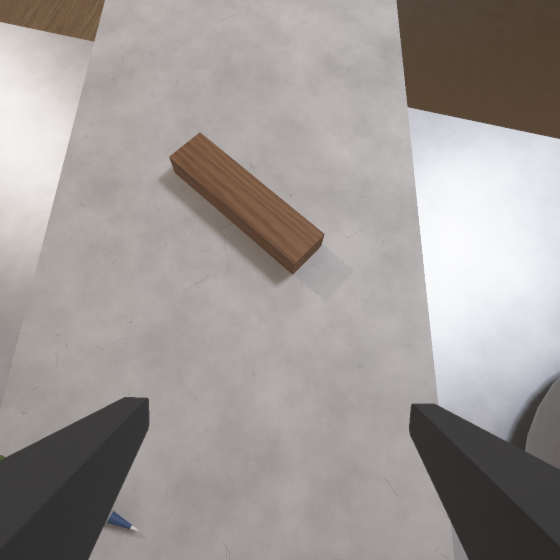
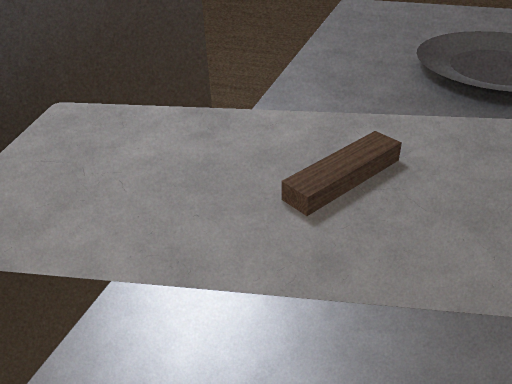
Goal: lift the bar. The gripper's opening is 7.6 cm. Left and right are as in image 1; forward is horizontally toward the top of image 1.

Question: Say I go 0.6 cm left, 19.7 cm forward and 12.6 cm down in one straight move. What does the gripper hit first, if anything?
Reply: Nothing
